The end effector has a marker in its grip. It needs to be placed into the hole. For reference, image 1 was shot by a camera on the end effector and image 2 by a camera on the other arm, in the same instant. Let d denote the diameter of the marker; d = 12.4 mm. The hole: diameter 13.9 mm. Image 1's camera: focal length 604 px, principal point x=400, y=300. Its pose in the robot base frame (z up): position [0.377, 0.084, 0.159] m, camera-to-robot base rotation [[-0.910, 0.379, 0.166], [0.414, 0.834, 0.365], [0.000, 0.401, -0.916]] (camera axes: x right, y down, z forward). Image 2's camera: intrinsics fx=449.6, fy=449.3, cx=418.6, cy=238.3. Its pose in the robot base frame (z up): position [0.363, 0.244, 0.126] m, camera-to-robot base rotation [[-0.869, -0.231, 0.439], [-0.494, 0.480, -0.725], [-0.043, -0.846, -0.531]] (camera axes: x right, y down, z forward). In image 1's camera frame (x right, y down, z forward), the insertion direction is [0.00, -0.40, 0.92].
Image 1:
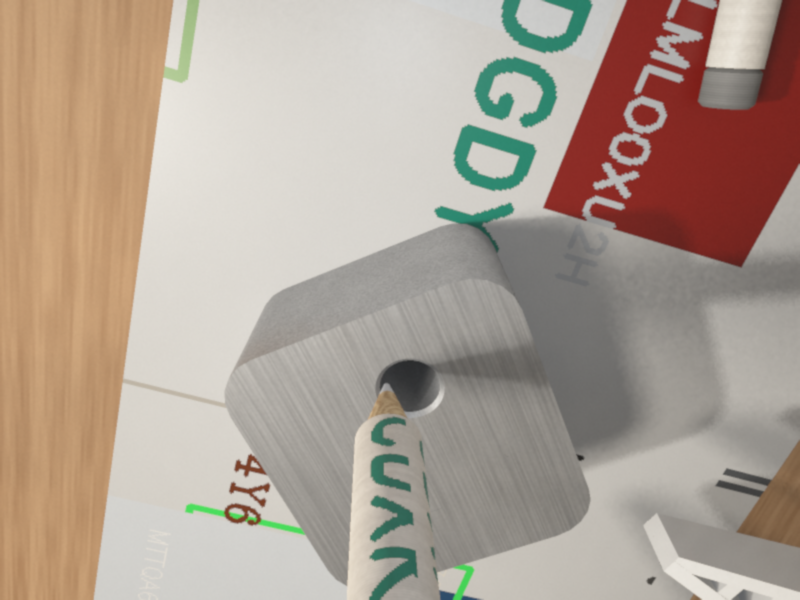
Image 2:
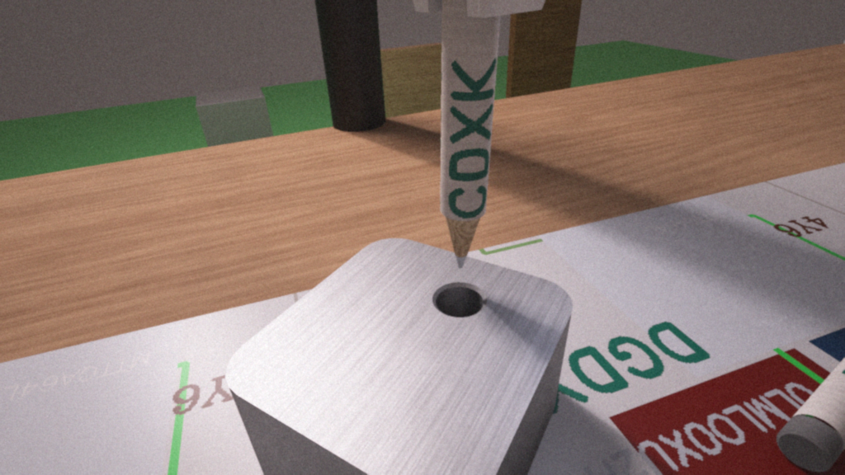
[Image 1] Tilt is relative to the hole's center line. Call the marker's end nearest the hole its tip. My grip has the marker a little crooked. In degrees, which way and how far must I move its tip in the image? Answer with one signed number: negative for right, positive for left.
-2°

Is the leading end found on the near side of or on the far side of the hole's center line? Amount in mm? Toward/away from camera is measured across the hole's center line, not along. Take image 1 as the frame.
Near side, 4.7 mm

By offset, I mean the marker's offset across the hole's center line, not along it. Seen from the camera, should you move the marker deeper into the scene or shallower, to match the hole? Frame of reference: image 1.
Deeper

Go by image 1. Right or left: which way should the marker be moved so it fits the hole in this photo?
right

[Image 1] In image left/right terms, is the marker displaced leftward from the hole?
Yes

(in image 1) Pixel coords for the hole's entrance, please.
x=409, y=388

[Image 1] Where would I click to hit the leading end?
x=386, y=385

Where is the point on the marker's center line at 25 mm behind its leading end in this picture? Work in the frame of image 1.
x=389, y=460

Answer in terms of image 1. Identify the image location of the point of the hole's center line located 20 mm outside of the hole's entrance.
x=411, y=442

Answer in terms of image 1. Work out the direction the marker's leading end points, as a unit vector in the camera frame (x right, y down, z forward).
[-0.04, -0.40, 0.92]

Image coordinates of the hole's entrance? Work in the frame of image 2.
x=459, y=298

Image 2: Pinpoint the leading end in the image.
x=460, y=267

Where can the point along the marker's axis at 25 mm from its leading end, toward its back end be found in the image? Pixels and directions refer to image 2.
x=463, y=192

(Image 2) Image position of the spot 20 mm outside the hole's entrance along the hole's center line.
x=459, y=240

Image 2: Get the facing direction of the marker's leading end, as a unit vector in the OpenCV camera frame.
[0.02, 0.83, 0.55]

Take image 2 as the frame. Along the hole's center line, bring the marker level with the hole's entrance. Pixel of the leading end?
x=460, y=284

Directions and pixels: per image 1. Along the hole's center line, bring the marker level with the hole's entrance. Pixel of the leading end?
x=387, y=370

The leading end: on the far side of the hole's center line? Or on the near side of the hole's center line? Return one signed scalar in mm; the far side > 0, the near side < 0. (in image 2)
7.0

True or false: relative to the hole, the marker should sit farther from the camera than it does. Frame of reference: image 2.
False

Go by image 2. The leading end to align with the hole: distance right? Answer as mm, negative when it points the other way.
-0.2
